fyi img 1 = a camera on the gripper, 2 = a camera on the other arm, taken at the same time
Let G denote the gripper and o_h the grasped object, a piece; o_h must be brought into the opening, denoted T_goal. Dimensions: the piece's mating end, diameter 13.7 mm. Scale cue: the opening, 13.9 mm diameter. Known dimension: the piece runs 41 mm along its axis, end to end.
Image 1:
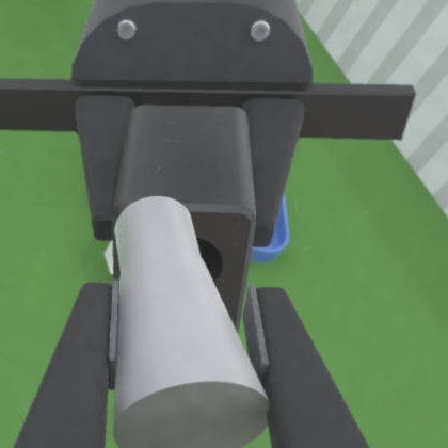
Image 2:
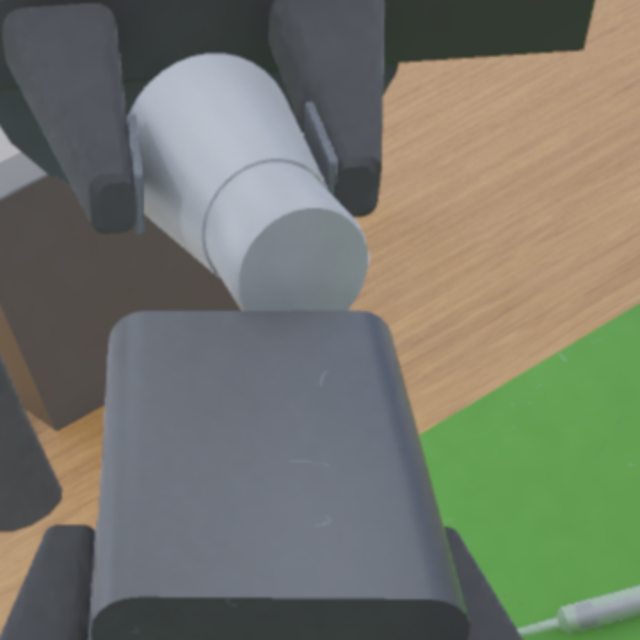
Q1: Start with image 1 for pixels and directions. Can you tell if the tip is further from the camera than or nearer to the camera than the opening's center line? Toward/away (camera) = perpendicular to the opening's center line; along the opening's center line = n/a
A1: Nearer

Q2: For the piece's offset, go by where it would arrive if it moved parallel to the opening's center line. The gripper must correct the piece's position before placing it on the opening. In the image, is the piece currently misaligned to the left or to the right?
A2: To the left

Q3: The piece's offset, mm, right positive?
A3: -7 mm

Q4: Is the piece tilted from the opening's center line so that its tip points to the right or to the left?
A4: Left

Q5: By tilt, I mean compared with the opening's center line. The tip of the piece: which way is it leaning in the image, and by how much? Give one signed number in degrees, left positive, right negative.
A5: 11°

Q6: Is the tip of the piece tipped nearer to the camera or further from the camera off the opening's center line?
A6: Nearer

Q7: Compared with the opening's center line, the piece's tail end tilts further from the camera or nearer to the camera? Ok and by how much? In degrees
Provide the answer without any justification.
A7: 7° further
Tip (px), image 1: (152, 224)
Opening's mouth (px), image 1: (187, 264)
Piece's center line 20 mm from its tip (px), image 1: (169, 310)
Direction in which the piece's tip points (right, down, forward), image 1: [-0.08, -0.78, 0.62]
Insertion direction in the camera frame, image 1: [0.12, -0.71, 0.70]
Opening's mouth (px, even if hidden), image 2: (229, 423)
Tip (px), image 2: (303, 274)
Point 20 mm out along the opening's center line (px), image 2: (221, 319)
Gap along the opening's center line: 6 mm
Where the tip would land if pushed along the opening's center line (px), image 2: (309, 305)
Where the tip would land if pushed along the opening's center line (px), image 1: (154, 205)

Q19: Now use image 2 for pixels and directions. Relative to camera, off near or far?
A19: Near

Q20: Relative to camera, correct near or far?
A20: Far
